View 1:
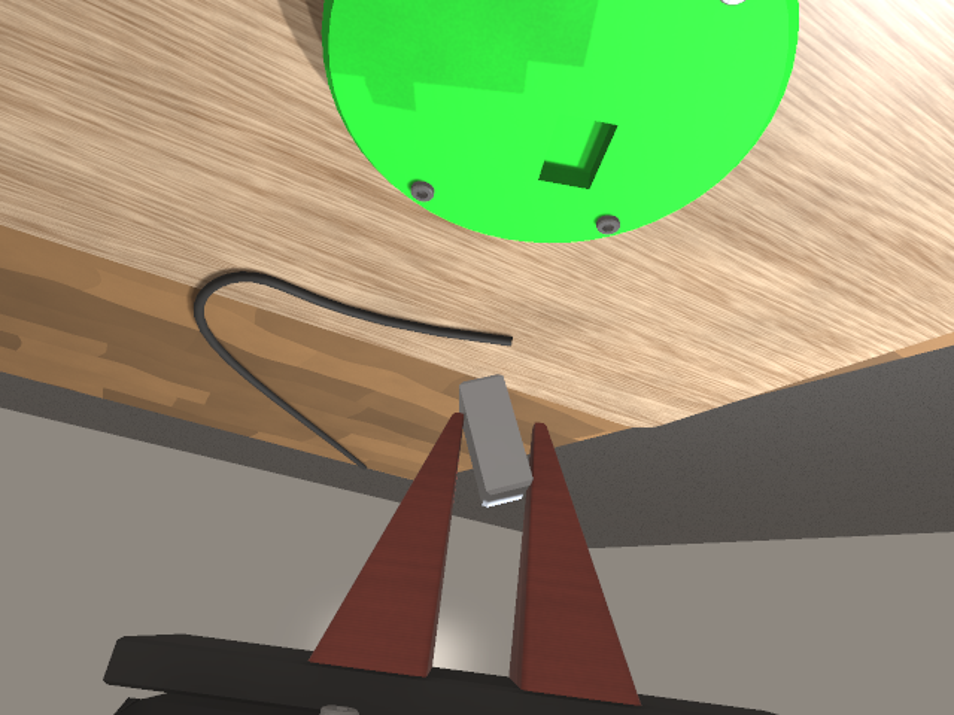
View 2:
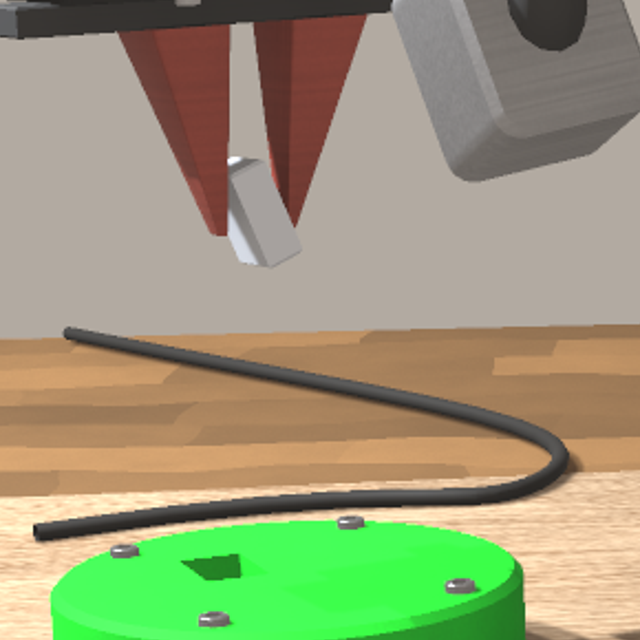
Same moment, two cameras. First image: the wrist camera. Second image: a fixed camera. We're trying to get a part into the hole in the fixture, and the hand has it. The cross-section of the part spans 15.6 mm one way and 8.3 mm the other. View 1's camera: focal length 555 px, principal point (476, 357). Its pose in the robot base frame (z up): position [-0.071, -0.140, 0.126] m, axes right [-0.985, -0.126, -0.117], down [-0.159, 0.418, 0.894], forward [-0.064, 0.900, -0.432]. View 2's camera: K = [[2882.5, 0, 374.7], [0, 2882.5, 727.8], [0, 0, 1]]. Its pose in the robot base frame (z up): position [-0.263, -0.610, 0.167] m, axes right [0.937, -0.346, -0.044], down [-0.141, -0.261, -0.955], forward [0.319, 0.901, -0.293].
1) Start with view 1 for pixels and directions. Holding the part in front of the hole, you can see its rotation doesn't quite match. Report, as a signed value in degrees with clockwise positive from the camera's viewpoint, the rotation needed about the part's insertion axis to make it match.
+5 degrees
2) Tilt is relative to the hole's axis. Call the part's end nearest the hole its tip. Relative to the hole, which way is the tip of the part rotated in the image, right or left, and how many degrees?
Left, 21 degrees
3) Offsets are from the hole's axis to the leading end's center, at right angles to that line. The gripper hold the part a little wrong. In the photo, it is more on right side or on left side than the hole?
Left side
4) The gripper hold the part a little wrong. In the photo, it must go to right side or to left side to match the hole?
Right side
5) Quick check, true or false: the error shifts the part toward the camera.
False
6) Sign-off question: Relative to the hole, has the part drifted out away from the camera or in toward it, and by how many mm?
Out away from the camera, 1.3 mm
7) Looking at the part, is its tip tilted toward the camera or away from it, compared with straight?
toward
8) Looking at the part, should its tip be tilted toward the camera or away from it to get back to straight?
away
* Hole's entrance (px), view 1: (575, 154)
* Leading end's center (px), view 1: (478, 391)
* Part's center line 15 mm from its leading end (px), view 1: (498, 465)
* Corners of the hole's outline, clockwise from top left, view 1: (559, 113), (618, 125), (589, 189), (538, 180)
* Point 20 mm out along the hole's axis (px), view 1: (571, 219)
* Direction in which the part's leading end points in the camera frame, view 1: [-0.24, -0.89, 0.38]
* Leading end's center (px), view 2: (272, 258)
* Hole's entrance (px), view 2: (223, 567)
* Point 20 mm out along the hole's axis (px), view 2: (218, 474)
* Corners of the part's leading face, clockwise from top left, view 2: (245, 263), (272, 248), (299, 253), (272, 268)
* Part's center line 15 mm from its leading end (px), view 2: (243, 192)
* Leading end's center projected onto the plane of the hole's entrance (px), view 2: (288, 554)
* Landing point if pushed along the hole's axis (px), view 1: (508, 154)
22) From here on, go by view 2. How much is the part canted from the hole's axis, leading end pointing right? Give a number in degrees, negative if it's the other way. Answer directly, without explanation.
20
